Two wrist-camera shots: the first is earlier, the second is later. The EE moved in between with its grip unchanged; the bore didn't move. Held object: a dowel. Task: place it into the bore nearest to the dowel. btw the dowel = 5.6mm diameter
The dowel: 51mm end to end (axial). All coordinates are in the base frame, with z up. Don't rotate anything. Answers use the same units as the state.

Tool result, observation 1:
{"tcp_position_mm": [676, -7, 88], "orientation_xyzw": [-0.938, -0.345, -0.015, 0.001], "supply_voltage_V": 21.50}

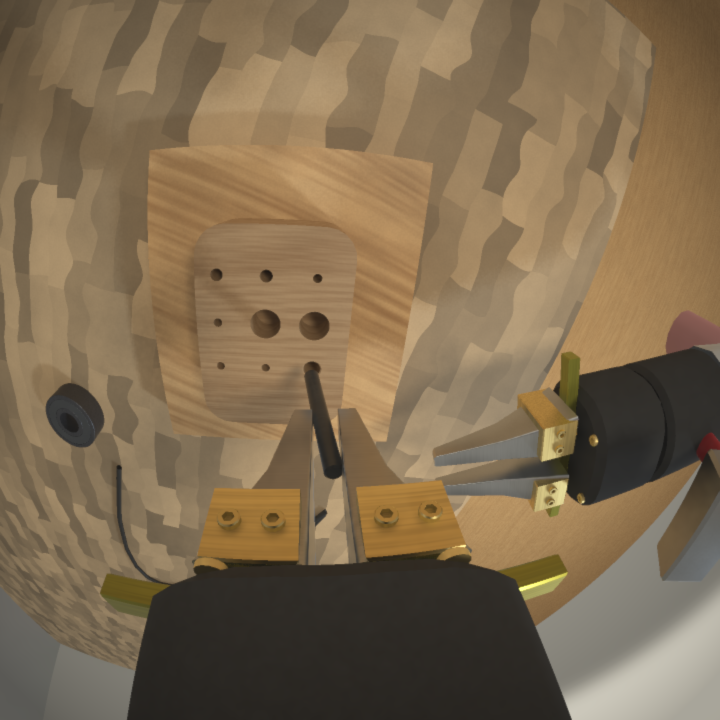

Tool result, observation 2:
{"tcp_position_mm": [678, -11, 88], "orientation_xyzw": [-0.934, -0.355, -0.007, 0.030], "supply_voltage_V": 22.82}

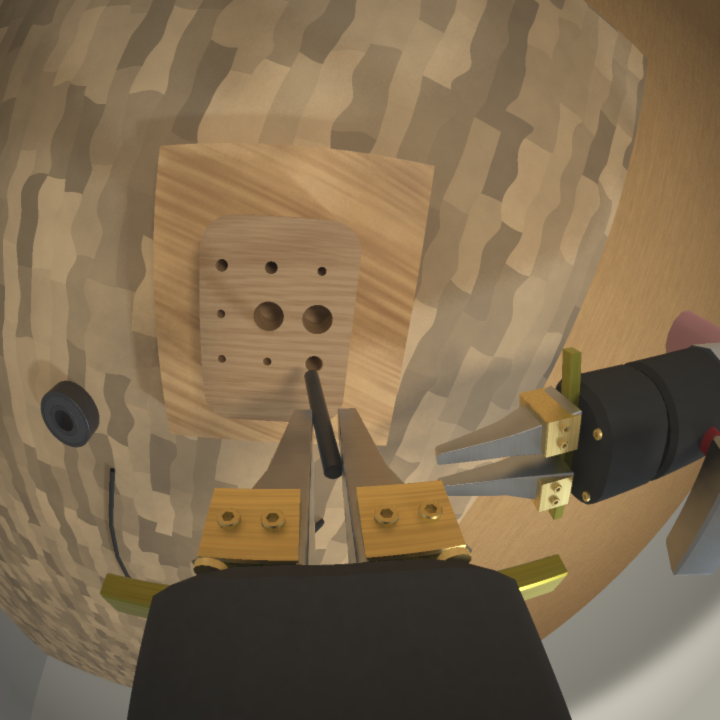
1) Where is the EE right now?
[678, -11, 88]

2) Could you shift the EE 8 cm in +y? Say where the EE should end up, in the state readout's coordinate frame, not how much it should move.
[678, 69, 88]

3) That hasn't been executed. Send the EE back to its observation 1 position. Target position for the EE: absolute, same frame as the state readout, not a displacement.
[676, -7, 88]
